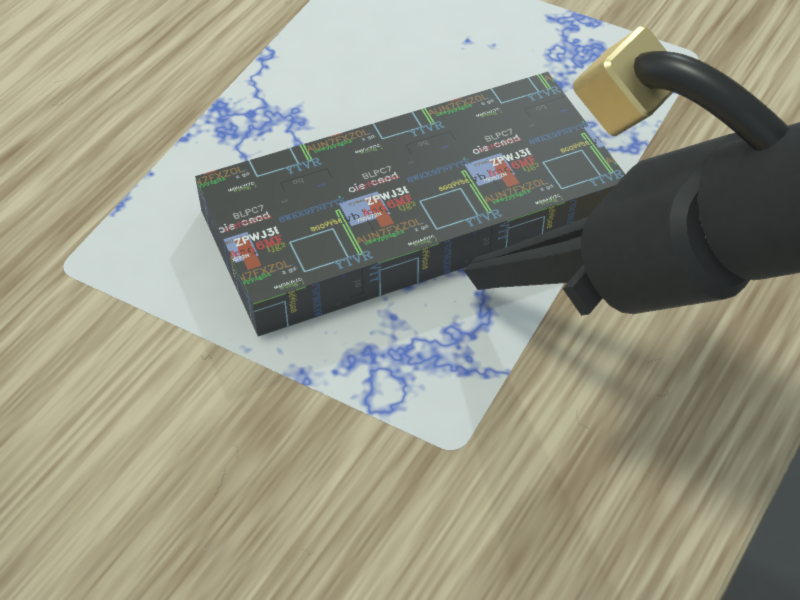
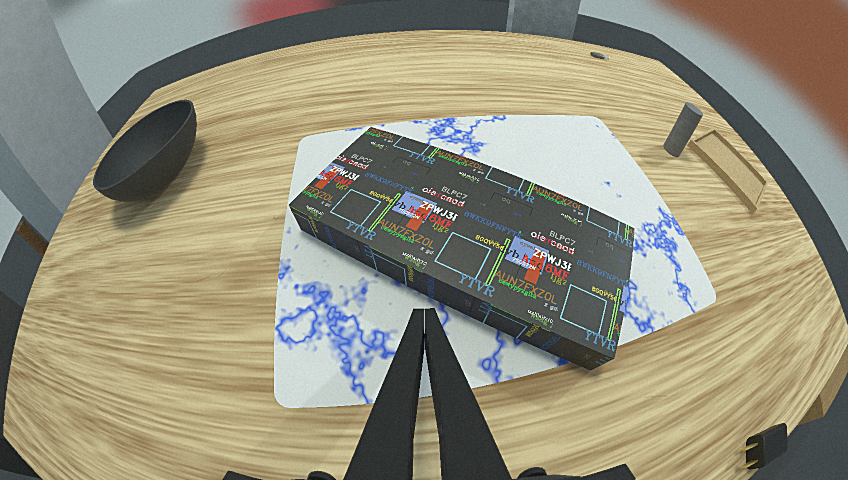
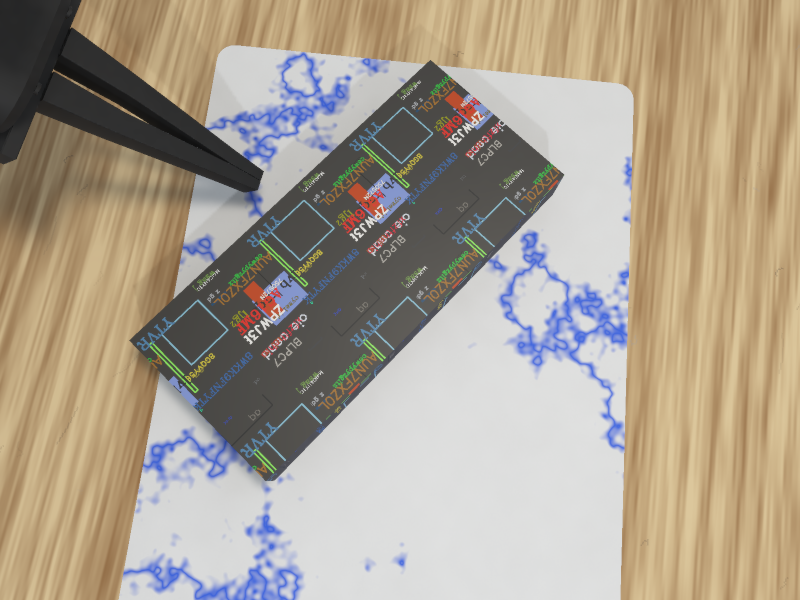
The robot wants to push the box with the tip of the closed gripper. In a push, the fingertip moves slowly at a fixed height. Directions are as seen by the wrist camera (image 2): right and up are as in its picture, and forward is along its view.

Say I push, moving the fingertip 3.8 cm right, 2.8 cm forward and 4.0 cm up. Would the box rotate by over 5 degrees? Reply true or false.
true

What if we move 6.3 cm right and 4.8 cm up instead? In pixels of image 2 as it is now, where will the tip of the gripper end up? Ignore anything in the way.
(547, 221)
